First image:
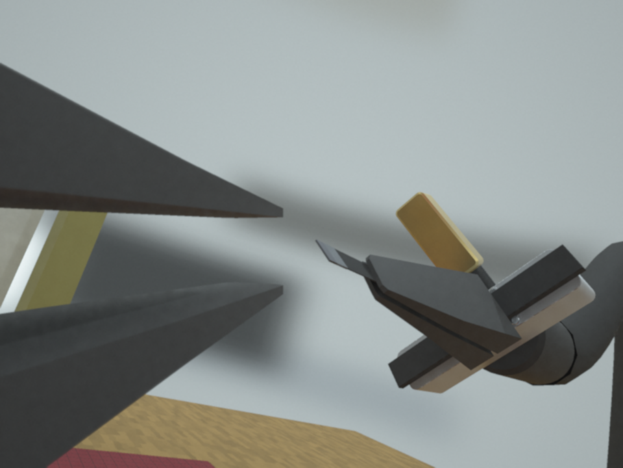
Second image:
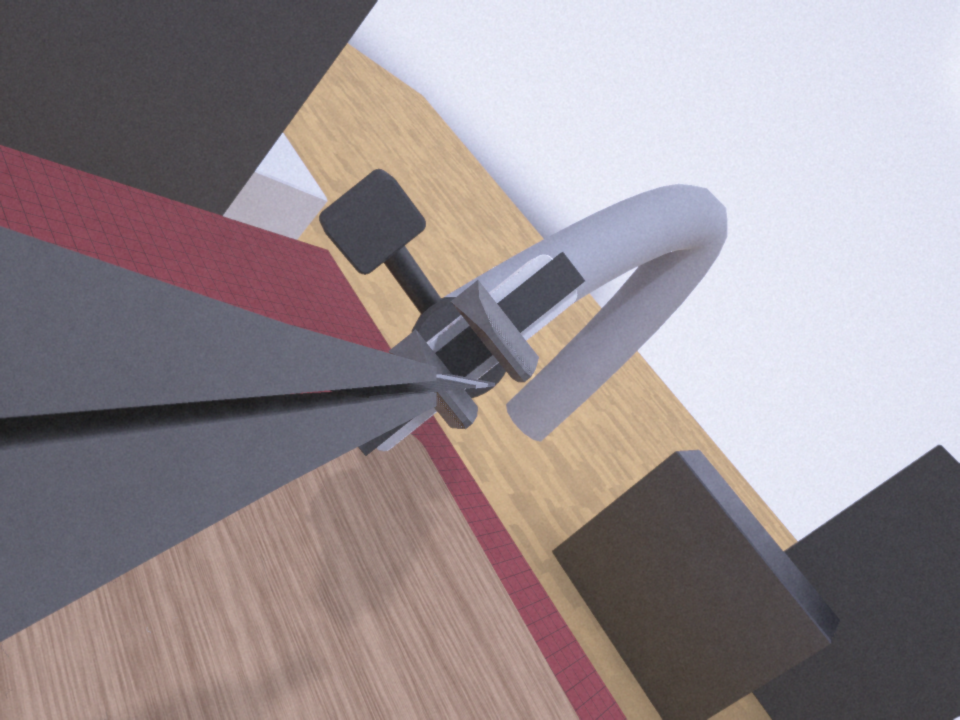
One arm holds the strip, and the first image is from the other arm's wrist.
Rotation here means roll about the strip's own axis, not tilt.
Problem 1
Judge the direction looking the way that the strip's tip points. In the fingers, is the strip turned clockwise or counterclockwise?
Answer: Clockwise
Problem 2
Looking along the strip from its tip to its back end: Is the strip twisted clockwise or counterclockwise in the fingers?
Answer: Counterclockwise
